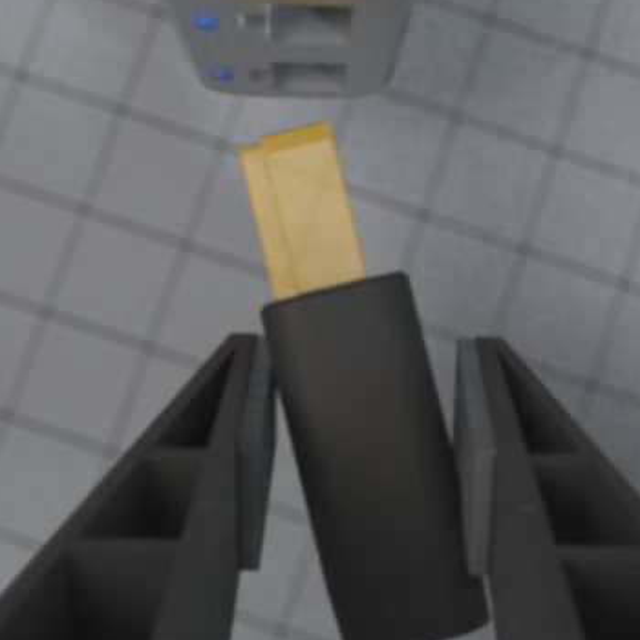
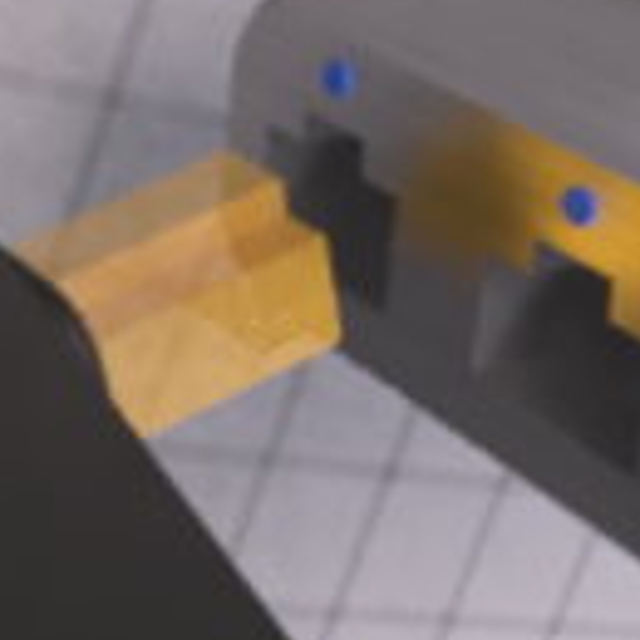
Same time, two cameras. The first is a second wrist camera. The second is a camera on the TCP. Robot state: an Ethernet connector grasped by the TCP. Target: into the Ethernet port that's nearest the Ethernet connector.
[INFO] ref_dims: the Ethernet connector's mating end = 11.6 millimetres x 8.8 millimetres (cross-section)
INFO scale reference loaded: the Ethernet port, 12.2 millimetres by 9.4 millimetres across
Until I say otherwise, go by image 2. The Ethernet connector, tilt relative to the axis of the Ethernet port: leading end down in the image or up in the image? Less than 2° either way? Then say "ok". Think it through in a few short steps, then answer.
Leading end at [271, 248]
10 mm back along its center line: [118, 321]
If it were straight, that would be at [116, 279]
The difference has a component of 42.3 px down in the image
At about 18.79 px/mm, that's 42.3 / 18.79 = 2.3 mm
Its tail end leans asin(2.3 / 10) = 13° that way, so its leading end points up in the image
Answer: up

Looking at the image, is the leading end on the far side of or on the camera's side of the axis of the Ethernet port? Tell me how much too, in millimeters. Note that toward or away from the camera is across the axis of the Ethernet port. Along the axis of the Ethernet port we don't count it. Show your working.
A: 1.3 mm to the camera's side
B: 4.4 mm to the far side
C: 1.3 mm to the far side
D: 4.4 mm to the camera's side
Image 2: leading end at [271, 248], Ethernet port at [324, 216]
Image 1: leading end at [295, 137], Ethernet port at [308, 77]
Let g be the gap along the axis, d the offset away from image 2's camera, and s the offset downward in image 2
s ≈ 1.2 mm
In image 2 it looks 3.1 mm out along the axis: 0.82 g + 0.58 d = 3.1
In image 1 it looks 5.8 mm out along the axis: 0.98 g + 0.19 d - 0.11 s = 5.8
Solving: g = 6.9 mm, d = -4.4 mm
Answer: D

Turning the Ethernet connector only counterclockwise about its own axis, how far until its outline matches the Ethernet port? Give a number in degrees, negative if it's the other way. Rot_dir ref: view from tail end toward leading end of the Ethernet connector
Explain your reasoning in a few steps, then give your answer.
Across its leading end, its midline runs from [259, 179] to [284, 315]
Matched to the Ethernet port, that would run from [261, 180] to [282, 314]
So it's rolled about 2° counterclockwise
Answer: -2

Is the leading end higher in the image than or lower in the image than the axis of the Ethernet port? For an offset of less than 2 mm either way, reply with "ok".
ok

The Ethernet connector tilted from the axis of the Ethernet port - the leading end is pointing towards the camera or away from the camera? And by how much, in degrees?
towards, 8°

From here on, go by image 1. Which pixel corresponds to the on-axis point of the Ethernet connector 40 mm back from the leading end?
[397, 550]

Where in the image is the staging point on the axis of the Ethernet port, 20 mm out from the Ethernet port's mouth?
[303, 277]

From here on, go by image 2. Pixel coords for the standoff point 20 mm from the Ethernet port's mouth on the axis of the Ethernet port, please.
[24, 274]

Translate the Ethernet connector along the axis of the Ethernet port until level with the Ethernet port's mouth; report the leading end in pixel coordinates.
[373, 228]

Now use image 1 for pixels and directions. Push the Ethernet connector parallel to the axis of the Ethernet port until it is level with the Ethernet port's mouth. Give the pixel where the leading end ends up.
[297, 66]

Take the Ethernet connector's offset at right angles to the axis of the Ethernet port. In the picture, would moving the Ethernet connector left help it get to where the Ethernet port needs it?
No

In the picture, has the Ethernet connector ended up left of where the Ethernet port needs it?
Yes

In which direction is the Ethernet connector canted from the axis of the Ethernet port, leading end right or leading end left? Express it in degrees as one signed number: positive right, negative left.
-15

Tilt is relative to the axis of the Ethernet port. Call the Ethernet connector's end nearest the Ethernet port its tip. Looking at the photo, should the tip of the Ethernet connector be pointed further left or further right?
It should be pointed further right.
